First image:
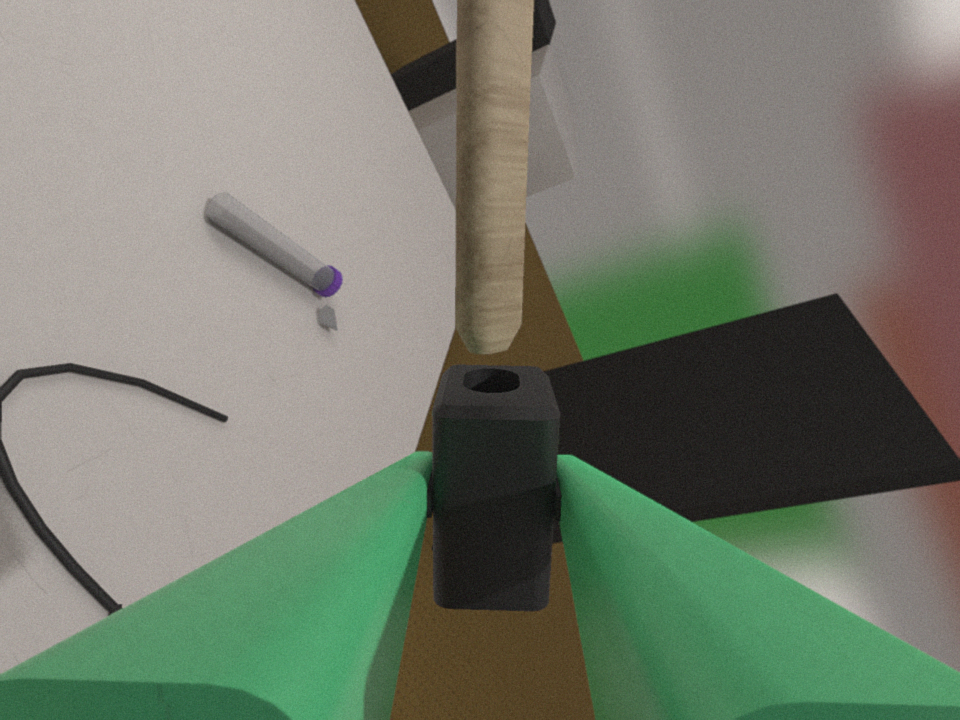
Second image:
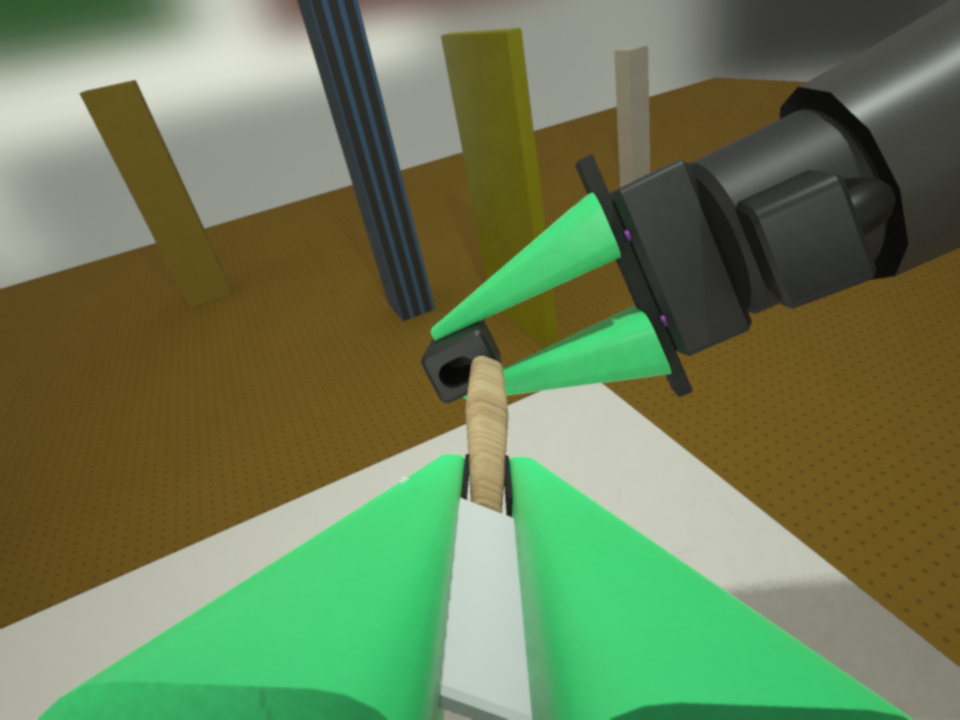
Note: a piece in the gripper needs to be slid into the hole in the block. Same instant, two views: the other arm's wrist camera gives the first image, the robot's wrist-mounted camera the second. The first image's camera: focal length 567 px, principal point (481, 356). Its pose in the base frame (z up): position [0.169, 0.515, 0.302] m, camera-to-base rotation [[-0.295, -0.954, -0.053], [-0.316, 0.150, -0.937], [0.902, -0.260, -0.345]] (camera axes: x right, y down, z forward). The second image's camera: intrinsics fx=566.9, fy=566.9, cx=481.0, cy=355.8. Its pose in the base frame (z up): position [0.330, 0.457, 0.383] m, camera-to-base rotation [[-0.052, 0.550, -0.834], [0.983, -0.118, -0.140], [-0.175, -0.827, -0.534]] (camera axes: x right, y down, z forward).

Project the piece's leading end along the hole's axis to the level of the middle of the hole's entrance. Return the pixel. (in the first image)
(487, 402)
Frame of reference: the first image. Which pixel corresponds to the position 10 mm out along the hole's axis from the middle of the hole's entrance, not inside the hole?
(492, 326)
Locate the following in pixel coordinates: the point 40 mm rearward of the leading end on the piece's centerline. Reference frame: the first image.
(494, 71)
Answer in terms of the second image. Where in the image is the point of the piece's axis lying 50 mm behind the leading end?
(487, 406)
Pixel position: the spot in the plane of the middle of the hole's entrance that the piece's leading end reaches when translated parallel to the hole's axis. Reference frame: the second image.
(487, 360)
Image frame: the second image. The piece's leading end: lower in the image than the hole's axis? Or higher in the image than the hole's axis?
higher
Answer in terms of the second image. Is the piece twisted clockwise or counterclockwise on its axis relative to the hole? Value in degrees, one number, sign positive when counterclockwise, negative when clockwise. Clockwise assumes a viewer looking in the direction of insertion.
-48
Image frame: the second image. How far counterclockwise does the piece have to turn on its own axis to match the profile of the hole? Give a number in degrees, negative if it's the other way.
48
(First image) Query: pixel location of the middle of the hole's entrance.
(491, 379)
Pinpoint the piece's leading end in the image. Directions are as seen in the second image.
(487, 365)
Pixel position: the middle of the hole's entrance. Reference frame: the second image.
(457, 372)
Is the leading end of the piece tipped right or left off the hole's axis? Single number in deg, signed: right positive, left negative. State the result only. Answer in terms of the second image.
0
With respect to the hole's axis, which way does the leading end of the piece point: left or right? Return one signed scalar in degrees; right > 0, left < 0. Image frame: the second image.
0
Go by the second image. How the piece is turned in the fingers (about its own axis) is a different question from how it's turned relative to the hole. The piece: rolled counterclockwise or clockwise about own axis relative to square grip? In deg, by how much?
clockwise, 20°
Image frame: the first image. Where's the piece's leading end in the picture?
(488, 349)
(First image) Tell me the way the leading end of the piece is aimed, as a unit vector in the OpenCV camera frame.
[-0.02, 0.96, 0.27]
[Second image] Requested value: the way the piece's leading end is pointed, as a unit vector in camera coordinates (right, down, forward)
[0.01, -0.20, 0.98]
